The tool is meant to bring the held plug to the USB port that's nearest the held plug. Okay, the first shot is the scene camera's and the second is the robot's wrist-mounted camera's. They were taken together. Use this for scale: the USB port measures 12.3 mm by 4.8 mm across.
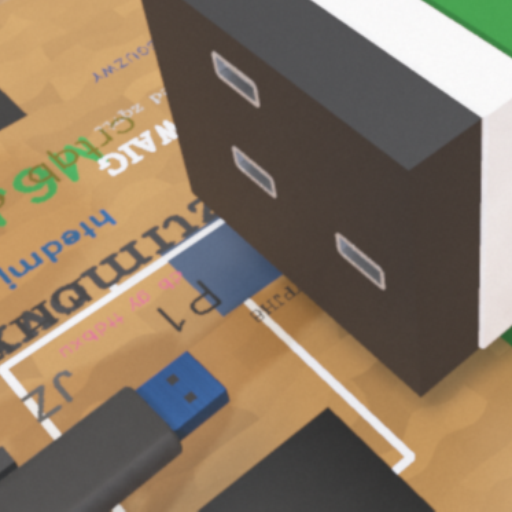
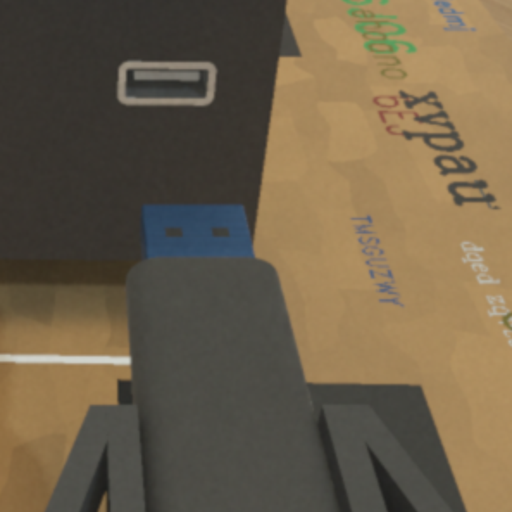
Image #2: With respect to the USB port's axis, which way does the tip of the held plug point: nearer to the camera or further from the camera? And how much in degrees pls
1.3° nearer

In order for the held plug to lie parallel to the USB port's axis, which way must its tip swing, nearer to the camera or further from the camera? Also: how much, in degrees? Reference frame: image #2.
1.3° further

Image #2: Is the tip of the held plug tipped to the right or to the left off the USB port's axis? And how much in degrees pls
0.9° left

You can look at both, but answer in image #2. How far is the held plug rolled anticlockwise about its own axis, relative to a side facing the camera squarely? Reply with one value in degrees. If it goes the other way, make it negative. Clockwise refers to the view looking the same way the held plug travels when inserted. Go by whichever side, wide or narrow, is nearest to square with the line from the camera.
-12.0

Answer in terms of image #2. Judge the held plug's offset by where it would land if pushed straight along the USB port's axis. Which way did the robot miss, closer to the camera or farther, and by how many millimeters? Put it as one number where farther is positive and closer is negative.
-1 mm

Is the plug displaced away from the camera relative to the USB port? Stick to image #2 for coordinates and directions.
No
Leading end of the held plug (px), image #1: (208, 375)
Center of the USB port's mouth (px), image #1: (360, 261)
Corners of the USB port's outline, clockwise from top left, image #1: (339, 236), (380, 270), (381, 285), (341, 251)
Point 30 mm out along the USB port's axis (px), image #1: (240, 350)
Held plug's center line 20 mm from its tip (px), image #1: (118, 446)
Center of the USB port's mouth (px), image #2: (166, 83)
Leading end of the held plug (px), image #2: (190, 219)
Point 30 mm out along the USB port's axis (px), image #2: (179, 190)
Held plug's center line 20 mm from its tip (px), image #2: (208, 330)
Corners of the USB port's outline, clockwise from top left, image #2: (125, 68), (209, 68), (206, 98), (124, 98)
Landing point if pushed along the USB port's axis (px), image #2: (172, 79)
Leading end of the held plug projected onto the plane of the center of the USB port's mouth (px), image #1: (362, 260)
